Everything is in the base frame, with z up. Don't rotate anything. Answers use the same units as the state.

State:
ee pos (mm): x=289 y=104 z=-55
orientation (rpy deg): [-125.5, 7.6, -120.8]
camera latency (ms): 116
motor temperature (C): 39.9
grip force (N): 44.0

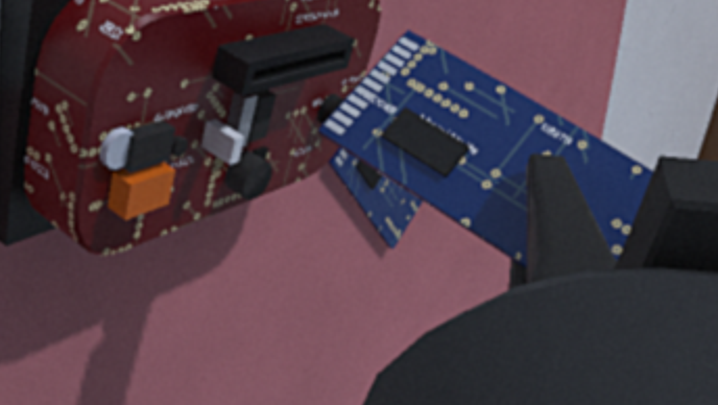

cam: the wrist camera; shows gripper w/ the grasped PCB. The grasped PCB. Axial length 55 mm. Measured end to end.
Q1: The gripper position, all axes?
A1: x=289 y=104 z=-55
